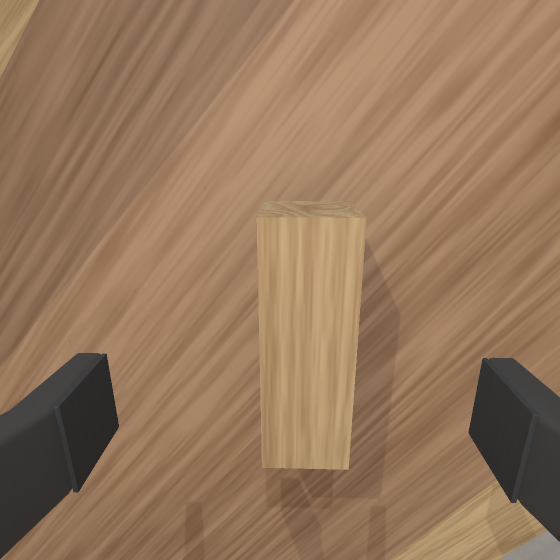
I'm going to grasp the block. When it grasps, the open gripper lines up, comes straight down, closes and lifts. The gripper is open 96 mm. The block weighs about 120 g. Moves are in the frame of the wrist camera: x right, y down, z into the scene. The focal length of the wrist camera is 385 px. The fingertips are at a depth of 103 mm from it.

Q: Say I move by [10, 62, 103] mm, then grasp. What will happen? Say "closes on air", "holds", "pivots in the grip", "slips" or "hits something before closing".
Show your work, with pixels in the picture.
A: Open fingertips: [215, 451] and [395, 454]
Their height above the table: 16 mm
Way in: clear.
Between the pads: nothing. They close 6 mm to the side of it.
Answer: closes on air

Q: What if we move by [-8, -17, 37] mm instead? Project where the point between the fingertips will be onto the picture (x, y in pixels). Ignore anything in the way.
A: [265, 315]

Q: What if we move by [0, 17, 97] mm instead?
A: [285, 371]

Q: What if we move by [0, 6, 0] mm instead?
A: [291, 418]

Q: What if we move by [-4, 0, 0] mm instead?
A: [274, 393]
